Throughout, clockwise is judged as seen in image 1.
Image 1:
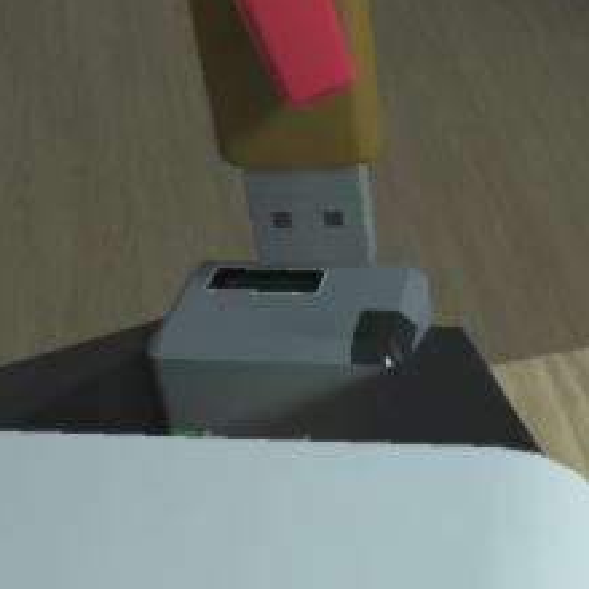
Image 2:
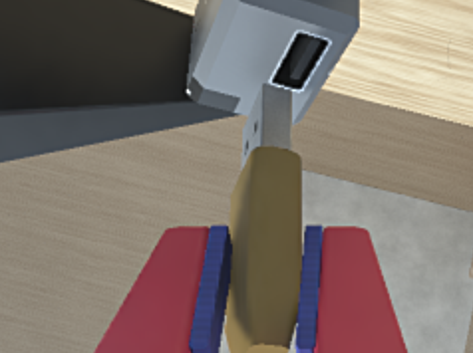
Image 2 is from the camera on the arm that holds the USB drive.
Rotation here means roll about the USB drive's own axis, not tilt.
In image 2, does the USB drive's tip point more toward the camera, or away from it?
Away

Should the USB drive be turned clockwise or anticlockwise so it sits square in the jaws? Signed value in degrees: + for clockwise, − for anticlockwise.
-23
